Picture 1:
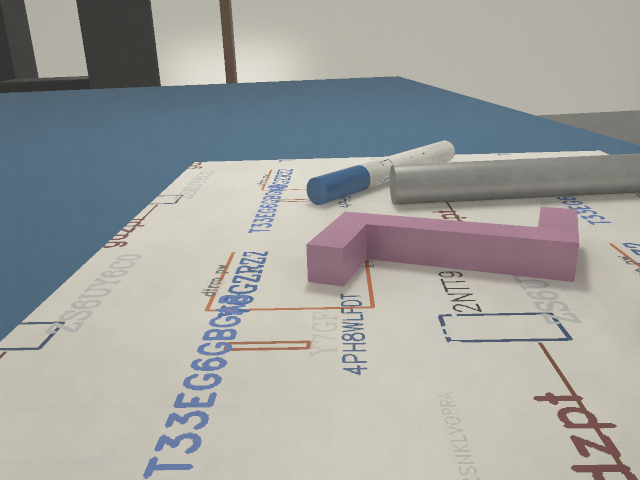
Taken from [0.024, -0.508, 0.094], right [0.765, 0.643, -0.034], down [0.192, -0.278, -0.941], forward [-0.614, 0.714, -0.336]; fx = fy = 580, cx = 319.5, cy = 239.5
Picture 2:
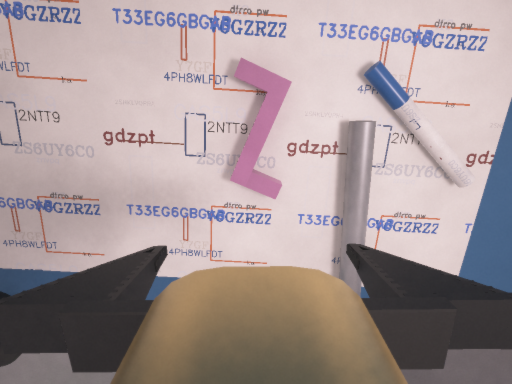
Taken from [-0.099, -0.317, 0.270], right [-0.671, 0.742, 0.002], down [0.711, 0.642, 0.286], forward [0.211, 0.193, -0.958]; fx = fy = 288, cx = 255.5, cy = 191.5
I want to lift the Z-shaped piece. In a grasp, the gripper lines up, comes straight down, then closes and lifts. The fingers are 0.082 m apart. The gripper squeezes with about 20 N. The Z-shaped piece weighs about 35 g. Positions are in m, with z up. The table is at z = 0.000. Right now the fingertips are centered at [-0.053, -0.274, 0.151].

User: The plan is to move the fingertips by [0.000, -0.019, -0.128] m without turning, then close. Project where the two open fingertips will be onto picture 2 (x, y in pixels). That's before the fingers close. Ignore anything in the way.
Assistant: [192, 167] and [287, 166]

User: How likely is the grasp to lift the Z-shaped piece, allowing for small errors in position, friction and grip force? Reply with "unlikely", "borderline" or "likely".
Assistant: unlikely

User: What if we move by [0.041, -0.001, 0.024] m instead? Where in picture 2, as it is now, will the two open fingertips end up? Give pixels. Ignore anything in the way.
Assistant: [87, 342] and [288, 340]

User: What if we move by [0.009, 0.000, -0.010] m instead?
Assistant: [162, 252] and [327, 250]
